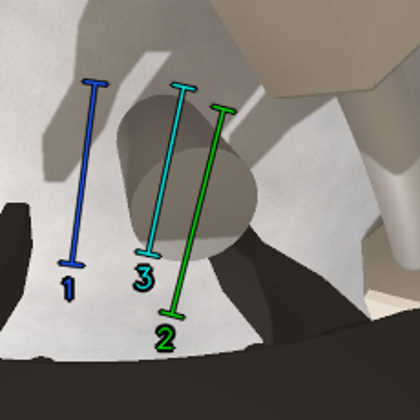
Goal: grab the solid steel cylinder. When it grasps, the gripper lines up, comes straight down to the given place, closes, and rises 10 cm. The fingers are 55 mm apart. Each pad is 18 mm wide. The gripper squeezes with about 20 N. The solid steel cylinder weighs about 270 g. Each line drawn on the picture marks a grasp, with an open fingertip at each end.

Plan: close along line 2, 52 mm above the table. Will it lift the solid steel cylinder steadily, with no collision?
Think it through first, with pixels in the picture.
Open fingertips: (171, 314) and (223, 109)
Way in: clear.
Between the pads: nothing. They close 5 mm short of it.
Answer: No.
